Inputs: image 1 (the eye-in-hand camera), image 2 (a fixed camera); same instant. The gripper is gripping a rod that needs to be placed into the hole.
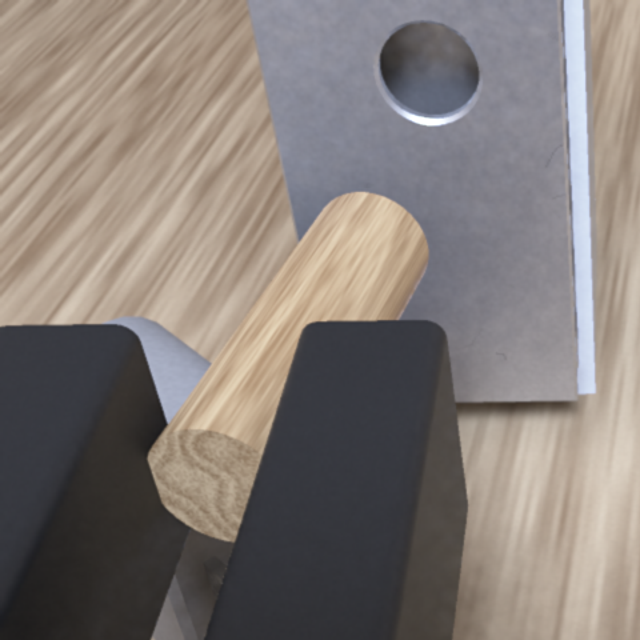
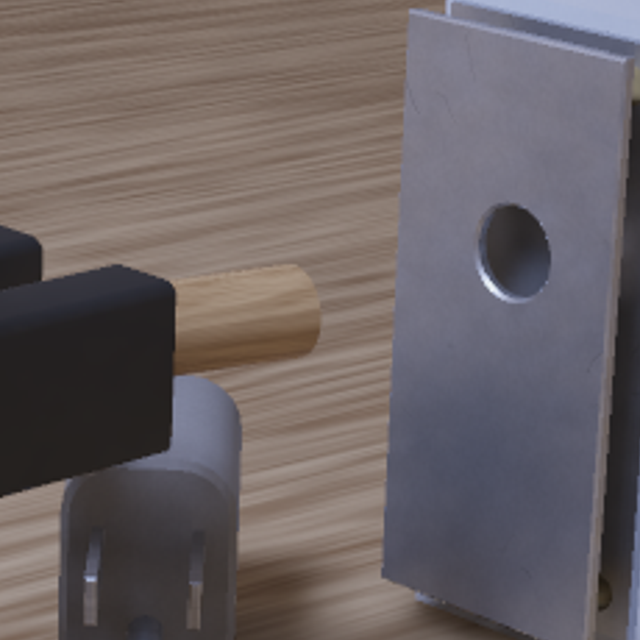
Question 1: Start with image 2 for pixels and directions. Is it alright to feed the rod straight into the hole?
Not yet. Swing the rod's tail end 5° down in the image and 9° towards the camera, pivoting on its leading end. Shift the rod 2.0 mm towards the camera. Then push it straight in.
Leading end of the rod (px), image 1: x=372, y=244
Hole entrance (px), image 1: x=428, y=74
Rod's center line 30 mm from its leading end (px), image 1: x=256, y=428
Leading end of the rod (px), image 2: x=293, y=311
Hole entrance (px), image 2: x=511, y=253
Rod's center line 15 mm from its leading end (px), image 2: x=190, y=325
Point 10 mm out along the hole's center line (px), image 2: x=459, y=266
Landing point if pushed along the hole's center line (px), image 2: x=501, y=257
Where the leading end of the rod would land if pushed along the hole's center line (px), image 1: x=415, y=82
